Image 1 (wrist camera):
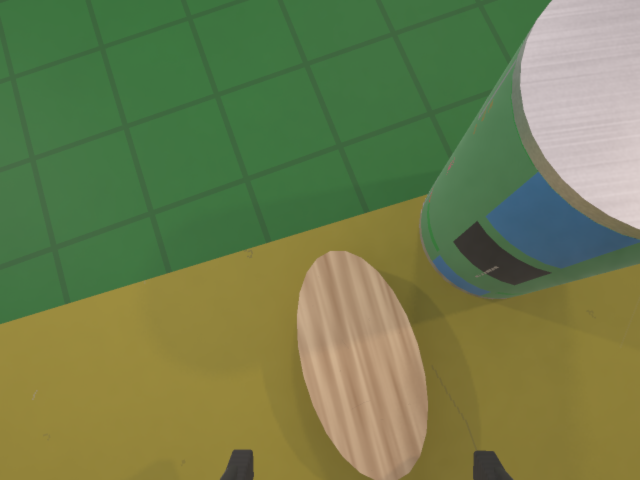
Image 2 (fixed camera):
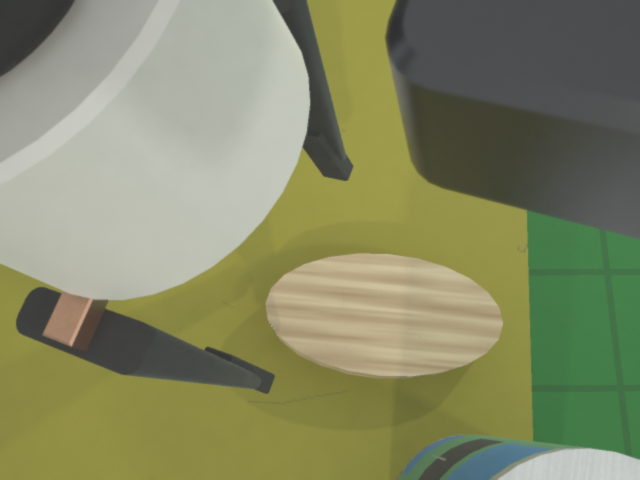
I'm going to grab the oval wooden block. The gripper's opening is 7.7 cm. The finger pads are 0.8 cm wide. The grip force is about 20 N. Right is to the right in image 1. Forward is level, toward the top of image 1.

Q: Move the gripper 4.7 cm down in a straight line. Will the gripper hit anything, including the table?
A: Yes.
